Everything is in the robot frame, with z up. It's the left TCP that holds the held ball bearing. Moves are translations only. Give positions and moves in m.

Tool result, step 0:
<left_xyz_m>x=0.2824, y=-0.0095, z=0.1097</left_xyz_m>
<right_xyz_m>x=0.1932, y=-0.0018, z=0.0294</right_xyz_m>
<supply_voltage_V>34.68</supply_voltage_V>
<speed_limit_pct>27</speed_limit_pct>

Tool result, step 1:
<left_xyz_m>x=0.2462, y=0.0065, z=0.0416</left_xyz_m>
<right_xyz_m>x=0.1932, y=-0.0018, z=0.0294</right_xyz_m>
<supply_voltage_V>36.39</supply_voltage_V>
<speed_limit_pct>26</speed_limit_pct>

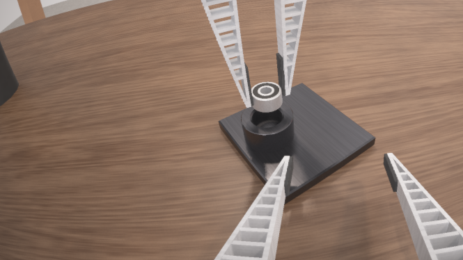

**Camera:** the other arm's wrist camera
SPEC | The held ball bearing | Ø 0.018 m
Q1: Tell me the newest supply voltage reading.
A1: 36.39 V

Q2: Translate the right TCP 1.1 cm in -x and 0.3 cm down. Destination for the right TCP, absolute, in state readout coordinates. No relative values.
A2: x=0.1822, y=-0.0018, z=0.0264

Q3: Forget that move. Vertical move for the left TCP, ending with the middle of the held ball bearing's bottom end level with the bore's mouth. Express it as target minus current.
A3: x=0.0000, y=0.0000, z=-0.0071
